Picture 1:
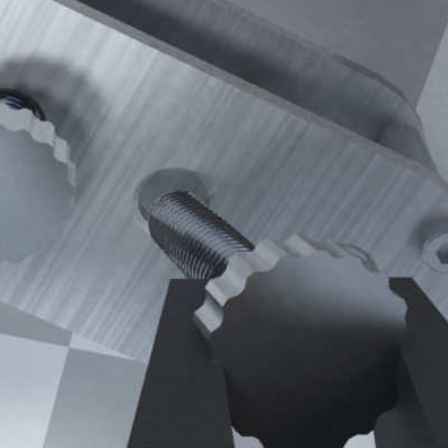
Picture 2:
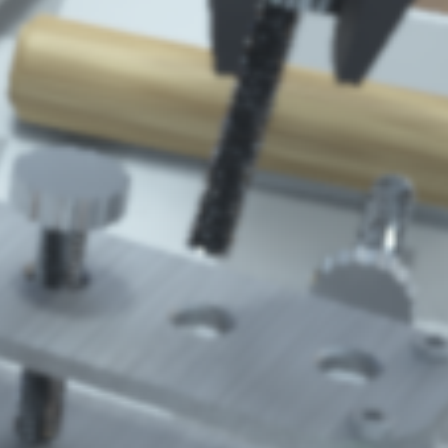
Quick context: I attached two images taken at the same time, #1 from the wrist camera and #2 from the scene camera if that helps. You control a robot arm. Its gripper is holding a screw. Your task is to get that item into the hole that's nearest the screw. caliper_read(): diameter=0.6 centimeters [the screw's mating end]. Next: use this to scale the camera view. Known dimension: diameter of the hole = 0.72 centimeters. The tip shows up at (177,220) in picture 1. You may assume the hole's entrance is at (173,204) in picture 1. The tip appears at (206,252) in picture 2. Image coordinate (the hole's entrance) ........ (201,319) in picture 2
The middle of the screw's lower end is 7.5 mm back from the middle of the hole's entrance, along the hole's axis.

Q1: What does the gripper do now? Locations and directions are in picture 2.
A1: Tilt the screw's tail end 8° to the left and 17° nearer to the camera, pivoting on its tip. Shift the screw 0.6 mm to the right and 2.6 mm nearer to the camera. Then guide it straight in.
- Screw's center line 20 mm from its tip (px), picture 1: (240,283)
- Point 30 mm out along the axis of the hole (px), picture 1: (193,393)
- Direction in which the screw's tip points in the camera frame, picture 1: [-0.13, -0.16, 0.98]
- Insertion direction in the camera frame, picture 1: [0.05, -0.43, 0.90]
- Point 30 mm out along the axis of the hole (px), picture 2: (234,93)
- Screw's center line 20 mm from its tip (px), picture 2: (254,93)
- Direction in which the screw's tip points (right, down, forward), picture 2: [-0.28, 0.95, 0.11]
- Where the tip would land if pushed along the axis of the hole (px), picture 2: (198,308)
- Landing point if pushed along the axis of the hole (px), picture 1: (172,181)

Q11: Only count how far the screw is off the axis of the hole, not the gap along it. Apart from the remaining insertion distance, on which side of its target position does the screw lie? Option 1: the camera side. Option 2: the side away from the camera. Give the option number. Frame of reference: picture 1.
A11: 1
